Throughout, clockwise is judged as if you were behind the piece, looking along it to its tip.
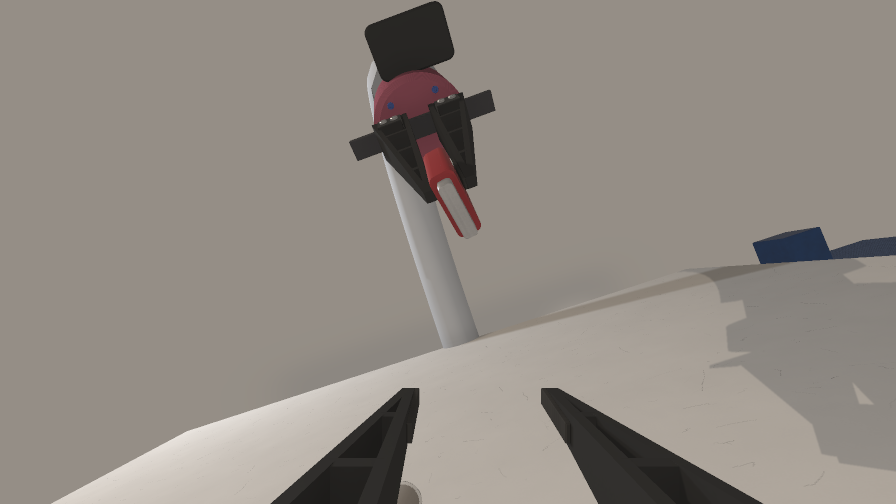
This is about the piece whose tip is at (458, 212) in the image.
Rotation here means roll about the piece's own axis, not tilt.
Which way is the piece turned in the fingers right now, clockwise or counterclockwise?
Clockwise
